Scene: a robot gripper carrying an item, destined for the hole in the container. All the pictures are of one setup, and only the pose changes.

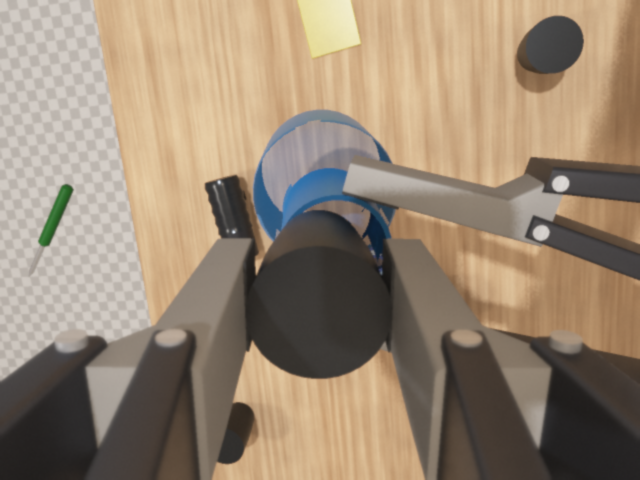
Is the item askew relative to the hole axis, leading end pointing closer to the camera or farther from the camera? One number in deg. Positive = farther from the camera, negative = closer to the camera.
+0.3

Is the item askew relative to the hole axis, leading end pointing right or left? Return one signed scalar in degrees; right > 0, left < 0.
+1.7

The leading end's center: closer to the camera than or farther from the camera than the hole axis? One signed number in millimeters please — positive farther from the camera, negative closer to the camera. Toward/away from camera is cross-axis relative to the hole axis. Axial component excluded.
-1.2

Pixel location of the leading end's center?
(318, 251)

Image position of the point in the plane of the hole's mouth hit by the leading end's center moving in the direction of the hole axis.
(318, 249)

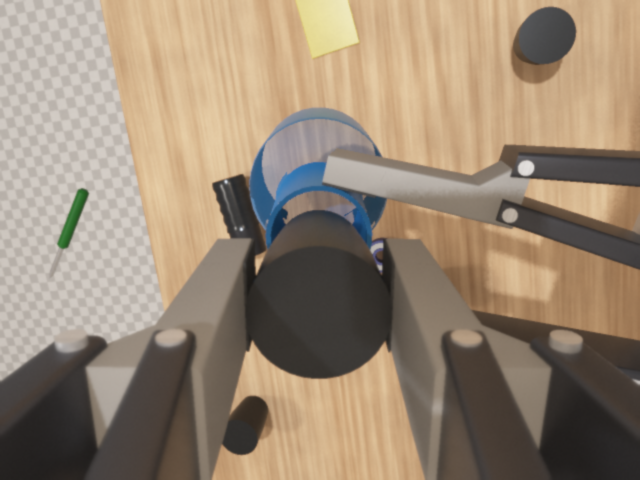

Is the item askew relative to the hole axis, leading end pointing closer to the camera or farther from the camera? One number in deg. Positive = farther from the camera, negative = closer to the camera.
0.0

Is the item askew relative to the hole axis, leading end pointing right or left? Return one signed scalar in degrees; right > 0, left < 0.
0.0

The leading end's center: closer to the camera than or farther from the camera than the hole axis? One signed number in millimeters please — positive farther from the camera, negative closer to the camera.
0.0

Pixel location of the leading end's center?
(318, 251)

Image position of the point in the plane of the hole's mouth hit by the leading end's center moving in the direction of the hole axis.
(318, 238)

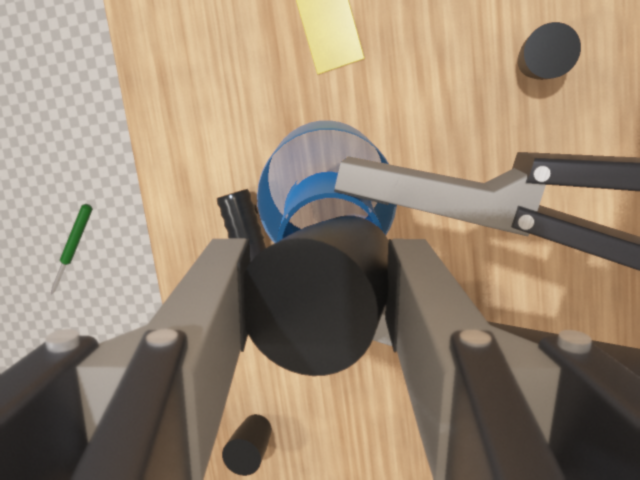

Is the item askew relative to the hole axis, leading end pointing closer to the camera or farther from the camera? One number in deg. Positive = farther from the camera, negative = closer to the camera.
+3.8

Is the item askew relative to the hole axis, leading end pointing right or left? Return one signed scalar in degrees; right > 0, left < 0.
+16.1

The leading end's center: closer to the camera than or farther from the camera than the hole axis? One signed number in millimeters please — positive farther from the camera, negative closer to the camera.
+1.2

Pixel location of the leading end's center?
(350, 257)

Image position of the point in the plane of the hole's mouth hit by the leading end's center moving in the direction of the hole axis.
(348, 247)

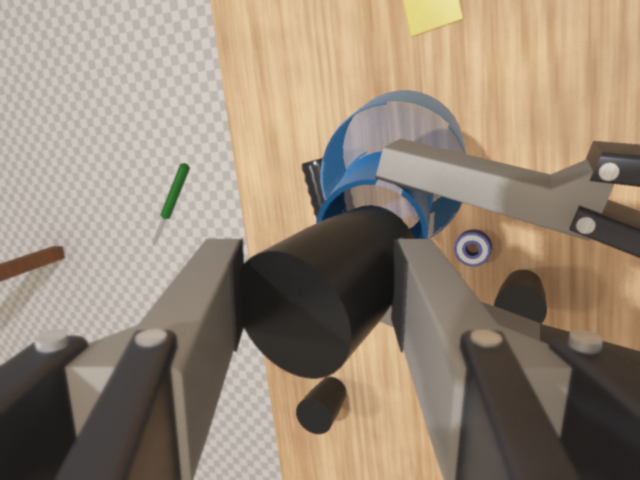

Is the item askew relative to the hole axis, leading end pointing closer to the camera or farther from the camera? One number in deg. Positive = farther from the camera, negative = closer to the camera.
-9.9

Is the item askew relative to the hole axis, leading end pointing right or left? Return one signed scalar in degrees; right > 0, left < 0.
+18.2

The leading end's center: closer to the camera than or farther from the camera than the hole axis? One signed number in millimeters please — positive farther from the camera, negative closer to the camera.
+0.2

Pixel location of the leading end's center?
(376, 247)

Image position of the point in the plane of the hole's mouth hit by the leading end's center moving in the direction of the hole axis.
(379, 238)
